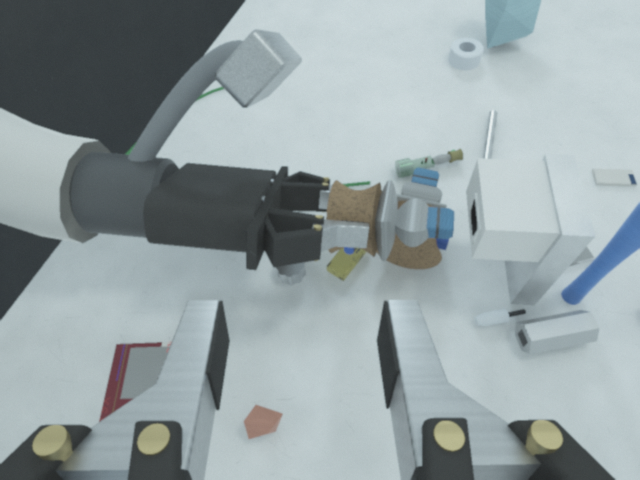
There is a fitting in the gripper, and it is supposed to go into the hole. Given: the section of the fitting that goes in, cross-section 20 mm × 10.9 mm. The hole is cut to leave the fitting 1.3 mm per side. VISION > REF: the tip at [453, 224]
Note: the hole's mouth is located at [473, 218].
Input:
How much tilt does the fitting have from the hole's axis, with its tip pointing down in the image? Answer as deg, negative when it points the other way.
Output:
1

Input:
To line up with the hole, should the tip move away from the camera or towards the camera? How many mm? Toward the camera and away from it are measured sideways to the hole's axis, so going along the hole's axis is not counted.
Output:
Can't tell exactly from this view: probably between 7 mm towards and 5 mm away. I'd look again from closer, or from another side.

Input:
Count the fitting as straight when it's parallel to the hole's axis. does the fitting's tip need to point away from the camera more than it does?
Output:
yes

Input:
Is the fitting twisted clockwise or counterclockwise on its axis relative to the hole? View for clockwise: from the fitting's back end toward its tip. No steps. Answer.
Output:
Counterclockwise

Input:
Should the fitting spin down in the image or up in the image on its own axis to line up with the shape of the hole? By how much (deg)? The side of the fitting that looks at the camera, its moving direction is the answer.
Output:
Down, 12°

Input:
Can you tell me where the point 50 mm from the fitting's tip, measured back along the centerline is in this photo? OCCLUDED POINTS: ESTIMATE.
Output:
[373, 219]

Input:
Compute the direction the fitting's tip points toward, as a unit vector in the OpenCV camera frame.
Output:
[0.97, 0.08, -0.24]

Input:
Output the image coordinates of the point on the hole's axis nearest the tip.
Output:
[454, 217]

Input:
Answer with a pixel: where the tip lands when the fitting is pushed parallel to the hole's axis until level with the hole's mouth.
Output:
[472, 225]
